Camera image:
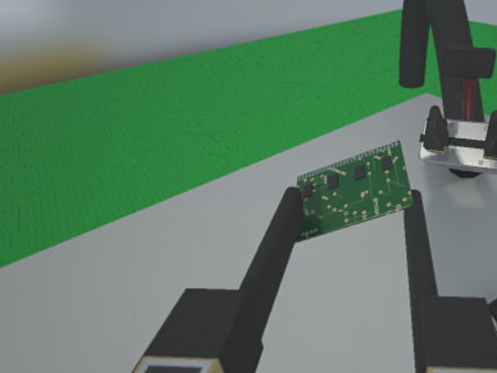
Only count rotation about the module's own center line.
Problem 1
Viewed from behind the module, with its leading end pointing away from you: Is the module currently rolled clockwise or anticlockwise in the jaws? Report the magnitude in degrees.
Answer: 21.4° anticlockwise
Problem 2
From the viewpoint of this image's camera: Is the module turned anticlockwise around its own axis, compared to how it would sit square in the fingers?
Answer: Yes
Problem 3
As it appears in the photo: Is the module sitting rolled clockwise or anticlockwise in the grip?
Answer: Anticlockwise
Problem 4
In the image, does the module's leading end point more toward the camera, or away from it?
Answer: Away
